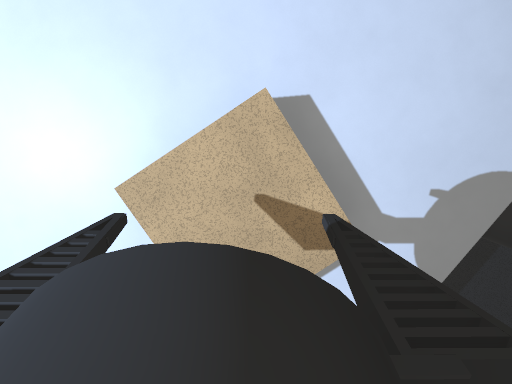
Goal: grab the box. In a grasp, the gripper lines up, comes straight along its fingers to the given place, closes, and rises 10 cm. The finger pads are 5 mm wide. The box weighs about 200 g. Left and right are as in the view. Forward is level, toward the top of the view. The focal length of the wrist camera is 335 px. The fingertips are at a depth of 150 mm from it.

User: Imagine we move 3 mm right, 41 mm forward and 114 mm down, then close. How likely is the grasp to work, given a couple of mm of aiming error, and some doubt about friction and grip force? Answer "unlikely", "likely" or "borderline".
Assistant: unlikely

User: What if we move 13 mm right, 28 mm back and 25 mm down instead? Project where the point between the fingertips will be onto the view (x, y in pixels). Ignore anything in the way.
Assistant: [253, 260]

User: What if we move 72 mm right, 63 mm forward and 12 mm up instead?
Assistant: [405, 64]

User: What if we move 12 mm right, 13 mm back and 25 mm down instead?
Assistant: [251, 233]

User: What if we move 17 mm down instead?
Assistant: [227, 211]

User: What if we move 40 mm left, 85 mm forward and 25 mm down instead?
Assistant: [144, 37]

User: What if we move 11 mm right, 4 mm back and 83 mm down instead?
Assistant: [249, 199]

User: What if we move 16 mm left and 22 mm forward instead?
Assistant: [188, 169]

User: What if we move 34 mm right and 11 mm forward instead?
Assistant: [301, 193]
